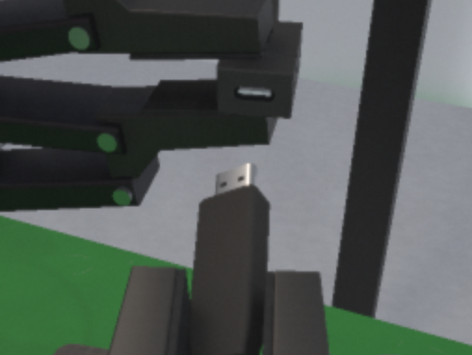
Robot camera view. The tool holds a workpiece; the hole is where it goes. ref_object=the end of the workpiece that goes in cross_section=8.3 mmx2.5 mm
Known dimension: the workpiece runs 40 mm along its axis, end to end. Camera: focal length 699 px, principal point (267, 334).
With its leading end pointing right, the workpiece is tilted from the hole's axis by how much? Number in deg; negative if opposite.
-8
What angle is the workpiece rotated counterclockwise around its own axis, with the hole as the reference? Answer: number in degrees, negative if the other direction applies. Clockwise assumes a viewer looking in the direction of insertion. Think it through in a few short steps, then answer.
Across its leading end, its midline runs from (217, 178) to (256, 165)
Matched to the hole, that would run from (214, 171) to (258, 172)
So it's rolled about 28° counterclockwise
Answer: 28
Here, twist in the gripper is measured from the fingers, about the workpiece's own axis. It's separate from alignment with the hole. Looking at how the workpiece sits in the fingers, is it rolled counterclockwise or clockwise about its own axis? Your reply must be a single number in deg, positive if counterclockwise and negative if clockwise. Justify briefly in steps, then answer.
Across its leading end, its midline runs from (217, 178) to (256, 165)
Square in the fingers, that would run from (214, 171) to (258, 172)
So it's rolled about 28° counterclockwise
Answer: 28
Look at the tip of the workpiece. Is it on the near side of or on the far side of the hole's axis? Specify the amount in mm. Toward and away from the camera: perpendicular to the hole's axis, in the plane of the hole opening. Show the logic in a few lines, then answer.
Leading end at (236, 171), hole at (254, 94)
Gap along the axis ≈ 27.8 mm
Pushed straight in, it lands at (254, 101)
Its miss has a component of 6.2 px to the far side
Scale that way ≈ 4.43 px/mm
Offset = 6.2 / 4.43 = 1.4 mm
Answer: far side, 1.4 mm
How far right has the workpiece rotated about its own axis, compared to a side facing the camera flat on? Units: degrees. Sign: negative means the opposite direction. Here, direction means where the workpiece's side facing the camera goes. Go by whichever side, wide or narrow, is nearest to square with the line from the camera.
-33
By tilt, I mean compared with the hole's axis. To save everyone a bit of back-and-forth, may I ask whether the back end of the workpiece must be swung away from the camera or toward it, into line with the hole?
Toward
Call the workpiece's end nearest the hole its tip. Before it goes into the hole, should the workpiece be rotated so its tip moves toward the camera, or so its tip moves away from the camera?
It should be rotated so its tip moves away from the camera.
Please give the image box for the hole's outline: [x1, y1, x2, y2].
[233, 86, 274, 101]
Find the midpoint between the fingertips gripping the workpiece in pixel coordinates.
(227, 299)
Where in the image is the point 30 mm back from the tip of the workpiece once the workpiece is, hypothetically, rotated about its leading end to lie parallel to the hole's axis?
(209, 276)
